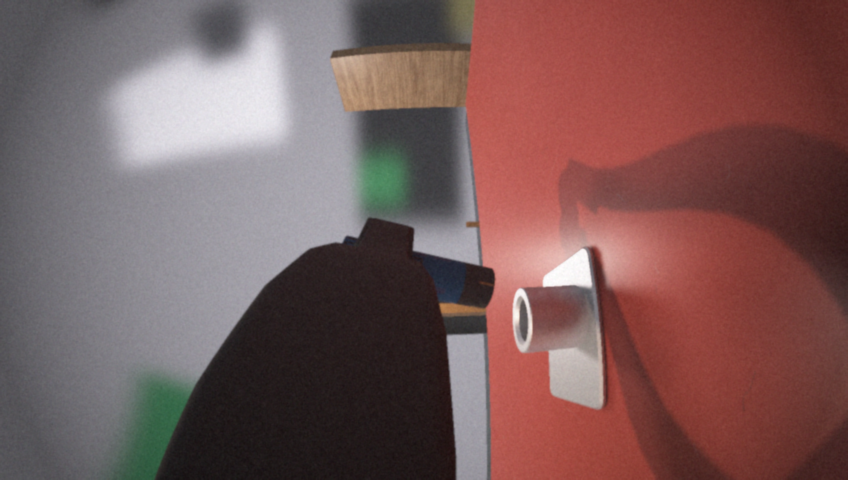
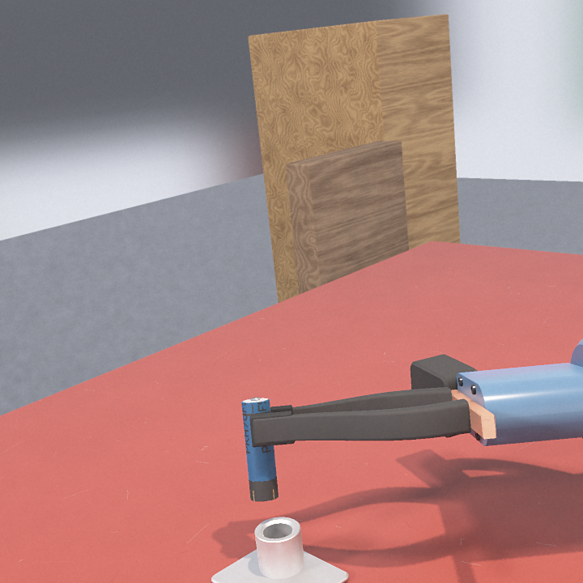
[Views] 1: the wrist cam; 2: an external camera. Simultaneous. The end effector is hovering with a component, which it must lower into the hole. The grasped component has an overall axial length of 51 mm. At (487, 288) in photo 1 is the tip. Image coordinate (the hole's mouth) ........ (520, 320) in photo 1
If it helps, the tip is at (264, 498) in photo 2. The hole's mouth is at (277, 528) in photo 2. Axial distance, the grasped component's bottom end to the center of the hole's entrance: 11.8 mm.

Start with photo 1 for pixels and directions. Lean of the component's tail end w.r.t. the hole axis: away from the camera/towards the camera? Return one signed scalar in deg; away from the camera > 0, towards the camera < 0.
-9
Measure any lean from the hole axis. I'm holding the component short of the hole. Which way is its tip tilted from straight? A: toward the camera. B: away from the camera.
B
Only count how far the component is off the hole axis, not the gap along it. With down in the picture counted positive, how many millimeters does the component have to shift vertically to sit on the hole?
12 mm
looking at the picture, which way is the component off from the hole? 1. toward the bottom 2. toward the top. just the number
2
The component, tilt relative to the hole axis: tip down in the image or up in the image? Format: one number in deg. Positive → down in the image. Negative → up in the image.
12
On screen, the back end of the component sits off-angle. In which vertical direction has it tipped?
Up
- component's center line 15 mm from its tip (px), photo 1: (445, 279)
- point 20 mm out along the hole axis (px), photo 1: (464, 323)
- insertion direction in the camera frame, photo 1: [1.00, -0.02, -0.02]
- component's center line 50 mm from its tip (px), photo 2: (255, 400)
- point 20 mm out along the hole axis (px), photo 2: (273, 493)
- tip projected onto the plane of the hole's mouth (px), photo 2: (267, 519)
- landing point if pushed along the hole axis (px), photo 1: (521, 287)
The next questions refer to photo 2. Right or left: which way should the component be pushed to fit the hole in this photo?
It should be pushed to the right.
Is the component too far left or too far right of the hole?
left
